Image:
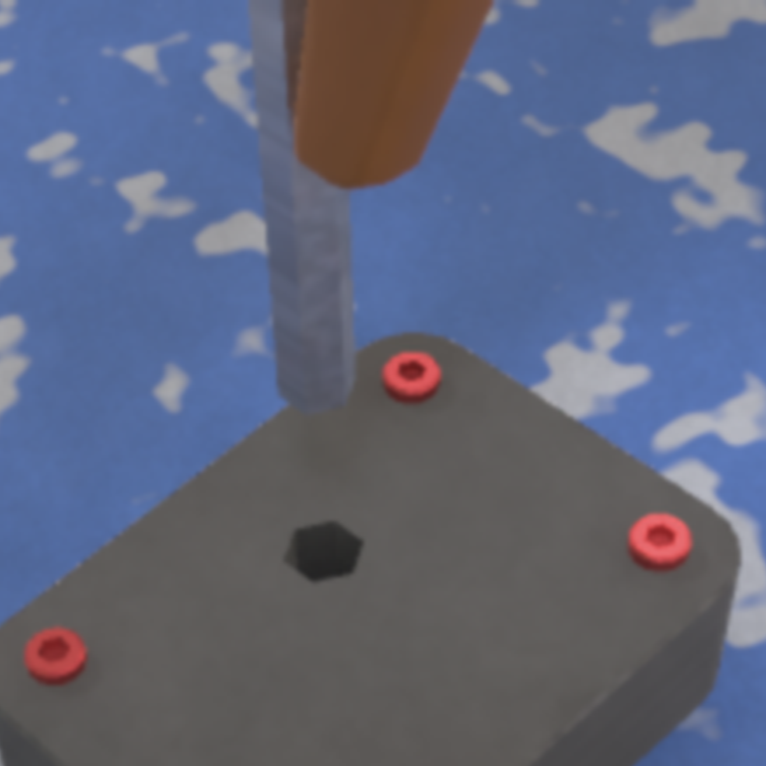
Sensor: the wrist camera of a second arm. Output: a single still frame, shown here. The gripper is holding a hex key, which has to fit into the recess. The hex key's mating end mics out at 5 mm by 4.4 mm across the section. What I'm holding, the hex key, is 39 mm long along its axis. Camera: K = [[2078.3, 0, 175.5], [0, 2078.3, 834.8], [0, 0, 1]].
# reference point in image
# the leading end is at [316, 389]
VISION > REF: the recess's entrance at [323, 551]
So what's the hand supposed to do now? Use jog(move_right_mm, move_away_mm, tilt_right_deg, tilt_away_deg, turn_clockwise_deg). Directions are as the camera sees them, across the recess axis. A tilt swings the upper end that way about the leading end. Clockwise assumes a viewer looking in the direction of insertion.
jog(-0.1, -0.2, 0, 0, 0)
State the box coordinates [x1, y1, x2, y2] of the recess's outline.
[284, 521, 362, 582]
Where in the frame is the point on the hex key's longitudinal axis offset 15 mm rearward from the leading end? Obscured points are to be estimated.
[306, 201]
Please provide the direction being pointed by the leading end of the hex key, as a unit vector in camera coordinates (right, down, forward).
[0.10, 0.54, 0.84]
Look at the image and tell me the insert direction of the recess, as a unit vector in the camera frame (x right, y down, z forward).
[0.10, 0.54, 0.84]
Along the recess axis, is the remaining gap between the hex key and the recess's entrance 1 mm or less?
no
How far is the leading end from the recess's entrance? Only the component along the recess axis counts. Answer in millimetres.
15 mm
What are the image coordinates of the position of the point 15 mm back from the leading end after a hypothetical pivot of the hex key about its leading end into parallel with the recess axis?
[306, 201]
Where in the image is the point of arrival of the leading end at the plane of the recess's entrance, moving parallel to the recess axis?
[325, 548]
